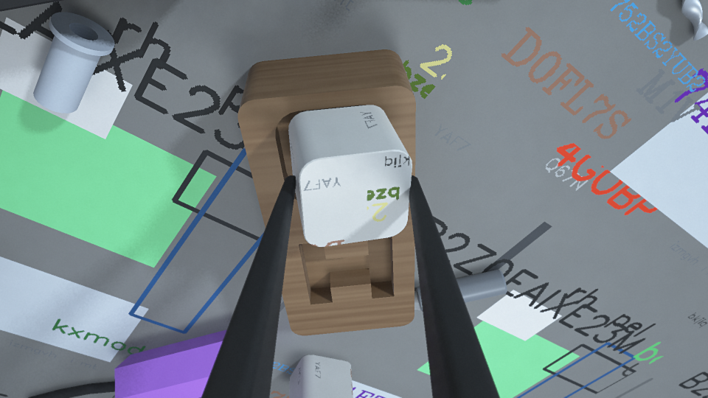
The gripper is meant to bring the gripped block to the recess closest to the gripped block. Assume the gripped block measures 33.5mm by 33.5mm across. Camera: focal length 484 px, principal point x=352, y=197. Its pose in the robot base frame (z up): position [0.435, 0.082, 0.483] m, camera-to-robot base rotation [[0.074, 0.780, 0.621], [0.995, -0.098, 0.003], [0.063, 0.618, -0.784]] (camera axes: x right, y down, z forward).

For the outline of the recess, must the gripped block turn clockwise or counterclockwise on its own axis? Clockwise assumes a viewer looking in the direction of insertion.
Counterclockwise
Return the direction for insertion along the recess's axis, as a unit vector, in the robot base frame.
[0.00, 0.00, -1.00]
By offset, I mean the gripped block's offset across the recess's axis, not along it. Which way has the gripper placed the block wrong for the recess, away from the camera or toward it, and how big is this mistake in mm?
Toward the camera, 4.4 mm.
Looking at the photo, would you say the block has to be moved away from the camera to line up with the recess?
Yes
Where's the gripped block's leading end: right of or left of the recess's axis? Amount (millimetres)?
Right, 1.3 mm
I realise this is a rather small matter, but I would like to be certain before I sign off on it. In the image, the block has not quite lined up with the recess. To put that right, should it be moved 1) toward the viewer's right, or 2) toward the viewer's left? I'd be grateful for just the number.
2
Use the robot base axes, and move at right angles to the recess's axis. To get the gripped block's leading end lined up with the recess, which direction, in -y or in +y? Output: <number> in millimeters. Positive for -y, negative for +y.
1.4
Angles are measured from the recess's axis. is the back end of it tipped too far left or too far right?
right
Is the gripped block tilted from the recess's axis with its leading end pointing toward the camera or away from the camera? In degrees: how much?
Away, 0.7 degrees
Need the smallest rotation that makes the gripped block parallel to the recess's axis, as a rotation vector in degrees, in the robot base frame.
[8, 0, 0]
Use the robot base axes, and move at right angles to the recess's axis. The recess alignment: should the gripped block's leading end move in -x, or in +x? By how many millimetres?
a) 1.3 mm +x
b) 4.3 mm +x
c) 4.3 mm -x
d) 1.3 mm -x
b
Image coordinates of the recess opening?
x=335, y=157
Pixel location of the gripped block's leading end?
x=338, y=151
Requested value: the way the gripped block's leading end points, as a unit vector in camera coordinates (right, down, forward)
[-0.21, -0.59, 0.78]
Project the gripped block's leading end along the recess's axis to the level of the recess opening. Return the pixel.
x=338, y=147
